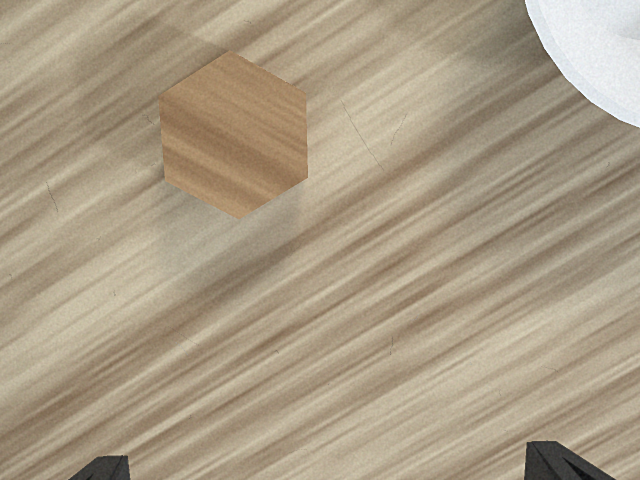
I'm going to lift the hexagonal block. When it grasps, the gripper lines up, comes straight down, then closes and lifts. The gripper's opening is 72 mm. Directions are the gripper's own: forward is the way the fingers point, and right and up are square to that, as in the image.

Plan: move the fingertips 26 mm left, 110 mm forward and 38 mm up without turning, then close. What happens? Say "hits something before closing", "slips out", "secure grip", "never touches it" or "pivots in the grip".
secure grip
